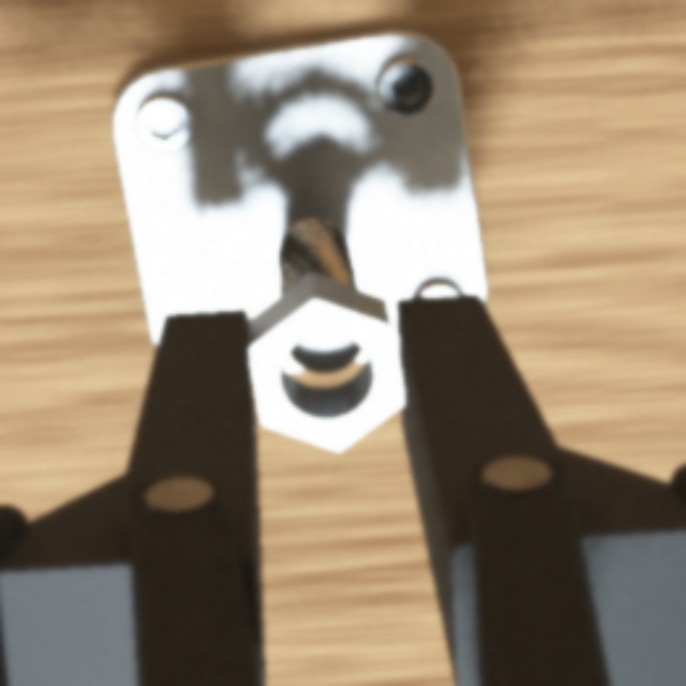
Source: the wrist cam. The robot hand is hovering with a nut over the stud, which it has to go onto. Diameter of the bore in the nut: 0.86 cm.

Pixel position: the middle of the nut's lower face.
[323, 344]
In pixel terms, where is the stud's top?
[324, 338]
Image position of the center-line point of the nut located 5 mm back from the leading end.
[326, 367]
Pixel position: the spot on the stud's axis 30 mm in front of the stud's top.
[344, 497]
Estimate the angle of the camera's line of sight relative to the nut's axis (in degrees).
24.6 degrees
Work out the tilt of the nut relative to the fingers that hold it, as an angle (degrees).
1.1 degrees
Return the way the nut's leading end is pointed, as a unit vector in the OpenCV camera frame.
[0.01, -0.25, 0.97]
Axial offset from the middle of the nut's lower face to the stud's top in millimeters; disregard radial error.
1.4 mm
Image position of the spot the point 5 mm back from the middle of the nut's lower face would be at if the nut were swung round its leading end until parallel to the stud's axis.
[326, 367]
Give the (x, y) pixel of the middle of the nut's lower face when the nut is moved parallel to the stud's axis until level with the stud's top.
[322, 338]
